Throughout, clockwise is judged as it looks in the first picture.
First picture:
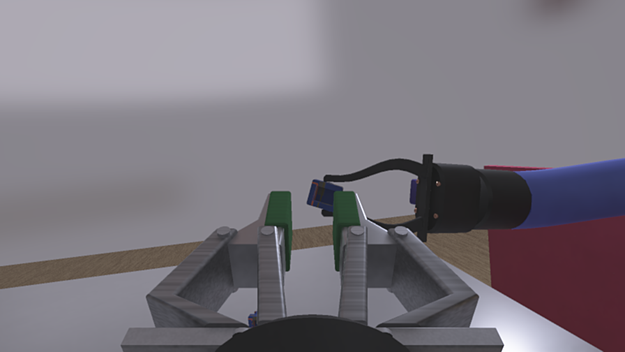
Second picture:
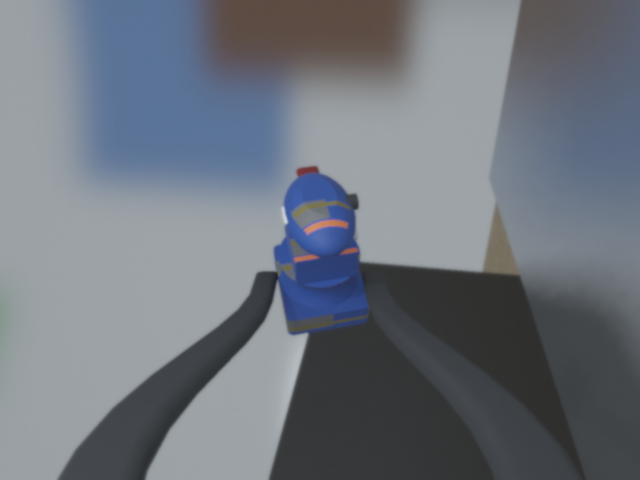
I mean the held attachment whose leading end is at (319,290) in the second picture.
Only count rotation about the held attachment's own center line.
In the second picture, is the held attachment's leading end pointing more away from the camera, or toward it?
away

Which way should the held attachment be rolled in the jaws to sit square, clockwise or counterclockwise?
counterclockwise
